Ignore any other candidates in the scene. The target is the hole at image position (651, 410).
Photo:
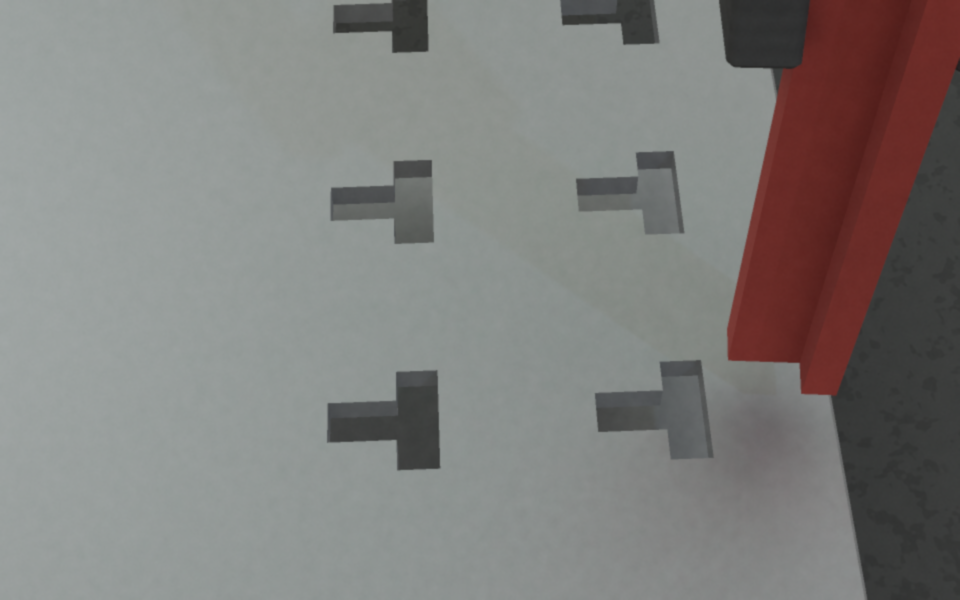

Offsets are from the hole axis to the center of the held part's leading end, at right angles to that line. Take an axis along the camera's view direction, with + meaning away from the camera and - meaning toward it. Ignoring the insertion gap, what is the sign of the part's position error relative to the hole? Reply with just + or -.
+

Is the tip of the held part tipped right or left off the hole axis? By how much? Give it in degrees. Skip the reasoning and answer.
0 degrees

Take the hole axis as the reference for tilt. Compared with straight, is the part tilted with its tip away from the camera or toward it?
It's tilted with its tip away from the camera.

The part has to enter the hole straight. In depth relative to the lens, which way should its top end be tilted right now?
Away from the lens

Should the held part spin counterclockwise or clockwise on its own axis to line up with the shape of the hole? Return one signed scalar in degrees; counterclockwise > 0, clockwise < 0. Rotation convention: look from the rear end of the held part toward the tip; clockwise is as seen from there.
5

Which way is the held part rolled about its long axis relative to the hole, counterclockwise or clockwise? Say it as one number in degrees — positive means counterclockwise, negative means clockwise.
-5
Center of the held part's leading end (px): [779, 347]
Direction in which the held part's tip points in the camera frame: [0.02, 0.50, 0.86]
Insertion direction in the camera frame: [0.01, 0.54, 0.84]
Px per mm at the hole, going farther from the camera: 6.9
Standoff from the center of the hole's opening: 0.89 cm
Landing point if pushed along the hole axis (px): [769, 383]
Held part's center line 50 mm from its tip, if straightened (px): [855, 85]
